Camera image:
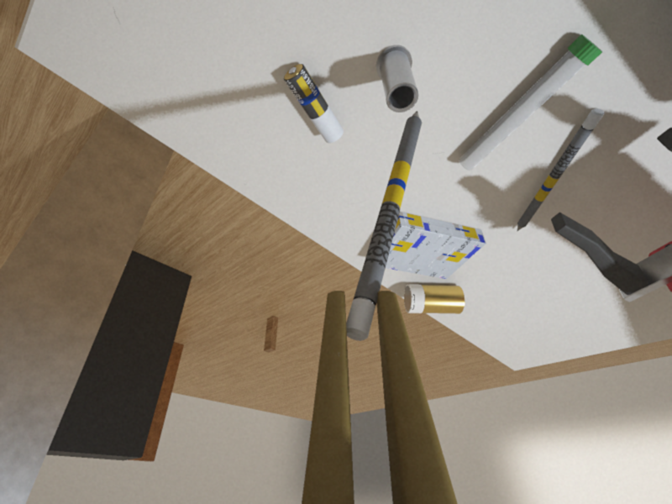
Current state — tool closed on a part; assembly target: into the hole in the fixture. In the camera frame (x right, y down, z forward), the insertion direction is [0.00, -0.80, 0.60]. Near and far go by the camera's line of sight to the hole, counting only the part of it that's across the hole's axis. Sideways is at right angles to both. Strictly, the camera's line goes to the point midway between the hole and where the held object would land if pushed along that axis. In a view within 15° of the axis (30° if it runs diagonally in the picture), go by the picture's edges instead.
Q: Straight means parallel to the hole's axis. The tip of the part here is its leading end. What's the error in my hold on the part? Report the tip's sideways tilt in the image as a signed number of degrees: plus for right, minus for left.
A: 16.7°
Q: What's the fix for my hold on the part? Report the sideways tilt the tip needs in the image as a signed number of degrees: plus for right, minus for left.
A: -16.7°
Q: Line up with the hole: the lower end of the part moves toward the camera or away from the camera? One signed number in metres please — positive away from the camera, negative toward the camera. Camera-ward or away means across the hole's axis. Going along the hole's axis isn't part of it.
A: -0.0026
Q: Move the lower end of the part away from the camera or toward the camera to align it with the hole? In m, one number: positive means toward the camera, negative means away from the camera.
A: 0.0026
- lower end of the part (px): (417,111)
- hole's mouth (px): (402,98)
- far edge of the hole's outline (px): (405,108)
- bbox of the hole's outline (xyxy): [390, 87, 414, 109]
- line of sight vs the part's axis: 32.4°
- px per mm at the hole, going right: 2.0
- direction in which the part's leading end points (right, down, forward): [0.30, -0.78, 0.55]
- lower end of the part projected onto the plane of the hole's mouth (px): (413,99)
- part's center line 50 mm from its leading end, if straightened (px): (436,178)
